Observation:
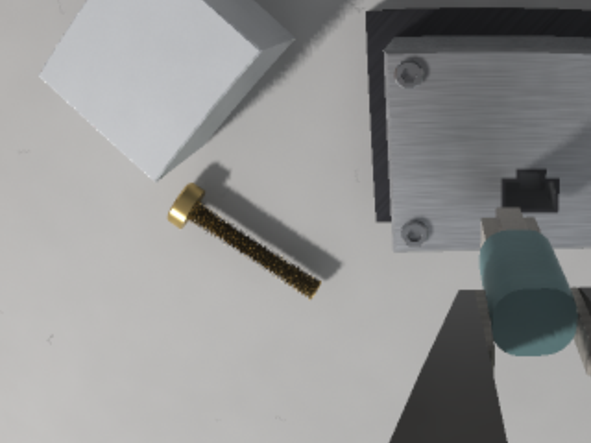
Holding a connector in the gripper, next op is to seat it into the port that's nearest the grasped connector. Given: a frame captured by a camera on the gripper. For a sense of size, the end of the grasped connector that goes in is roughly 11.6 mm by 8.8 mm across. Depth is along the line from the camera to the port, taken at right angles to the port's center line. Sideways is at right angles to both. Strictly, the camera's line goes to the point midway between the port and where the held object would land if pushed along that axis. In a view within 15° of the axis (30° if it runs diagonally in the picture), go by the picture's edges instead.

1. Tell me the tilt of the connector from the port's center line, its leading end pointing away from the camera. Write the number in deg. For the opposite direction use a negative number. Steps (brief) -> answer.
If it were straight, the connector would be seen about 22° from end-on
It's seen about 22° from end-on
Its rear end leans 22 - 22 = 0°
=> 0

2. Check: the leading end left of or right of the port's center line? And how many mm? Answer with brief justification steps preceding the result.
Leading end at (507, 231), port at (530, 195)
Gap along the axis ≈ 14.0 mm
Pushed straight in, it lands at (500, 209)
Its miss has a component of 32.8 px left
Scale that way ≈ 4.22 px/mm
Offset = 32.8 / 4.22 = 7.8 mm
=> left, 7.8 mm

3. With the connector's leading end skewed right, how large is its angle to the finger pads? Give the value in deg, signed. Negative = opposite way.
0

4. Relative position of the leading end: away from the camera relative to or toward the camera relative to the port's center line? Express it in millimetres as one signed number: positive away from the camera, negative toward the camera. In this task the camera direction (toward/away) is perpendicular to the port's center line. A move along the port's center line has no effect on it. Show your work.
Leading end at (507, 231), port at (530, 195)
Gap along the axis ≈ 14.0 mm
Pushed straight in, it lands at (500, 209)
Its miss has a component of 2.7 px away from the camera
Scale that way ≈ 3.97 px/mm
Offset = 2.7 / 3.97 = 0.7 mm
=> 0.7

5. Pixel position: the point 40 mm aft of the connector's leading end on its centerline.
(534, 322)

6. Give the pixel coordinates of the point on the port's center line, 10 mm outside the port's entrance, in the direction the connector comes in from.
(536, 209)

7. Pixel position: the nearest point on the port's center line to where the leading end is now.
(539, 216)

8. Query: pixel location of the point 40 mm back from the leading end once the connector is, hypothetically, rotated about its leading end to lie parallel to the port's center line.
(534, 322)

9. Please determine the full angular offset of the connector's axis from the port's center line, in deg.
0 degrees

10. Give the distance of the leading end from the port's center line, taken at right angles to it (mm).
7.8 mm
